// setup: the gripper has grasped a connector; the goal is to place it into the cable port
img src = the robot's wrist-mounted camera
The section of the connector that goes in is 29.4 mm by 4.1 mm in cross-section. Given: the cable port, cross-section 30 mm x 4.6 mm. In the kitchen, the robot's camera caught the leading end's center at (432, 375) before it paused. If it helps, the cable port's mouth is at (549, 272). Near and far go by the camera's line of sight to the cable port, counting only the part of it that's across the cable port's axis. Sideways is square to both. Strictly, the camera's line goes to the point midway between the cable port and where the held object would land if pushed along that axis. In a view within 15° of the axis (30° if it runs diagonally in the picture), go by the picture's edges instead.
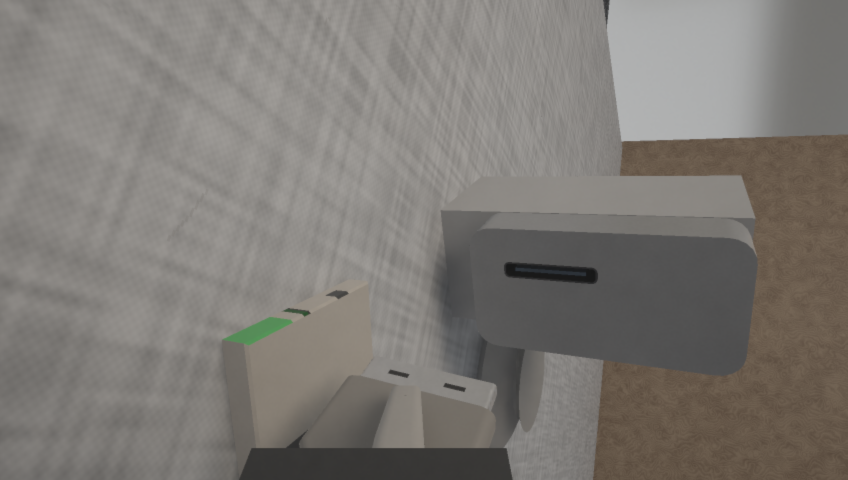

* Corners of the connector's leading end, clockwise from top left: (373, 354), (497, 383), (496, 398), (374, 368)
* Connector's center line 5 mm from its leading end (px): (425, 390)
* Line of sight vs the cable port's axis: 28 degrees
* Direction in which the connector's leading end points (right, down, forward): [0.36, -0.43, 0.83]
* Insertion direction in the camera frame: [0.41, -0.37, 0.83]
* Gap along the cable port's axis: 72.8 mm
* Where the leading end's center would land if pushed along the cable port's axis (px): (518, 251)

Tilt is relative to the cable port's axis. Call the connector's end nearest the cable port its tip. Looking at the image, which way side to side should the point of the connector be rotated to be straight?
Right

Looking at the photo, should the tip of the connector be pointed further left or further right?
It should be pointed further right.

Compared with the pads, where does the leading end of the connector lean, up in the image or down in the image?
Up

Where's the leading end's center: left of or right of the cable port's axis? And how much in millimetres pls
12.4 mm left

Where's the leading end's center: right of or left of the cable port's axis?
Left

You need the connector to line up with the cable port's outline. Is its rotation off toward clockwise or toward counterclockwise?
It's off toward clockwise.

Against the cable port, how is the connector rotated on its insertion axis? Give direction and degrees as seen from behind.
Clockwise 7°

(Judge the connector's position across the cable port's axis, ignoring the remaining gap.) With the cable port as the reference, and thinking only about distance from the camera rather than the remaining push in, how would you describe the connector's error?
Closer to the camera than the target
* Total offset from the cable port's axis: 12.5 mm
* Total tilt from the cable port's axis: 5 degrees
